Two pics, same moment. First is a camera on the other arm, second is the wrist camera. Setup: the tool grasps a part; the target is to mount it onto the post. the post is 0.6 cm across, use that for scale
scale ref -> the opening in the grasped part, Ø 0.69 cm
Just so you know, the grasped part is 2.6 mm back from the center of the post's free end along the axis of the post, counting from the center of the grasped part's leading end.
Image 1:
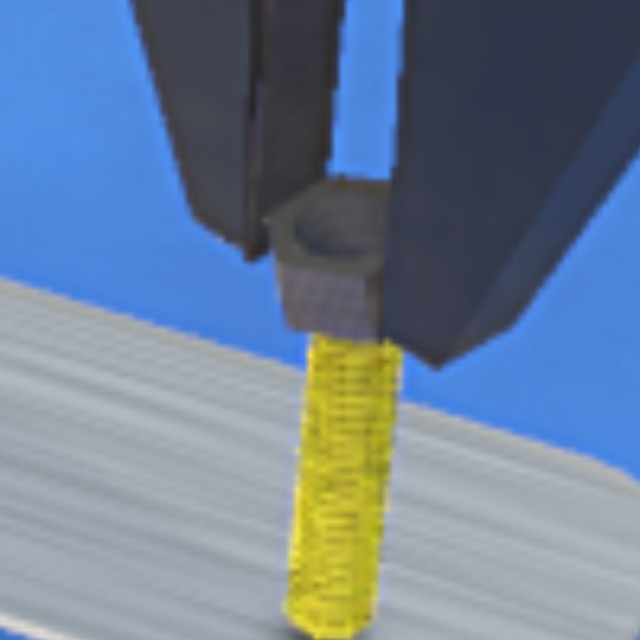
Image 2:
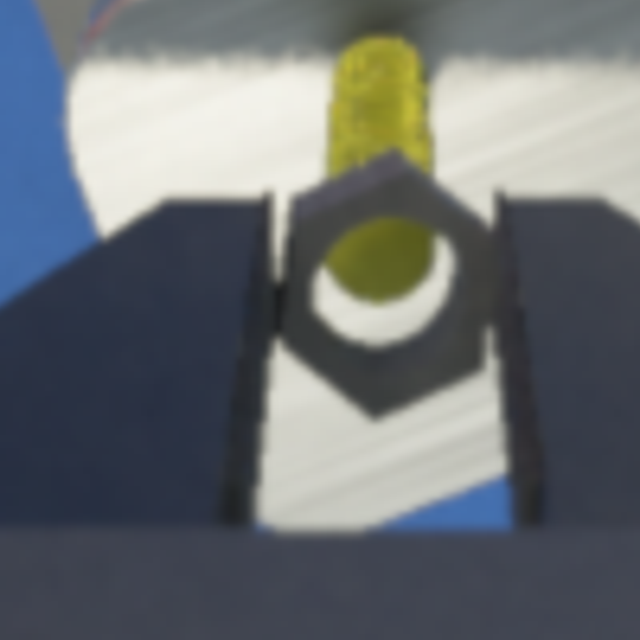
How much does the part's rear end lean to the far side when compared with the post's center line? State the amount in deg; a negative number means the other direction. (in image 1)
-2

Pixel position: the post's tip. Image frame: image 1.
[358, 326]

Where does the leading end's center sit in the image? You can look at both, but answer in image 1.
[359, 293]

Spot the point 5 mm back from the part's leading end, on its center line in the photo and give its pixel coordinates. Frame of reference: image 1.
[351, 226]

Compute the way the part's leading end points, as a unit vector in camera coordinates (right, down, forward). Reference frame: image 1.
[0.12, 0.77, 0.62]

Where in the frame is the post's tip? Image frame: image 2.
[379, 248]

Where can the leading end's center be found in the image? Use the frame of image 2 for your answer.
[379, 265]

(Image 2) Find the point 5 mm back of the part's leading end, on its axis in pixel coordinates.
[390, 295]

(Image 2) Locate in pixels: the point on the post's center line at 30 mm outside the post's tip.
[378, 587]

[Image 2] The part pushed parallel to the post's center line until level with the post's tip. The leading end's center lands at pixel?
[379, 243]

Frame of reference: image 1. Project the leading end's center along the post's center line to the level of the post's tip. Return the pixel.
[355, 328]
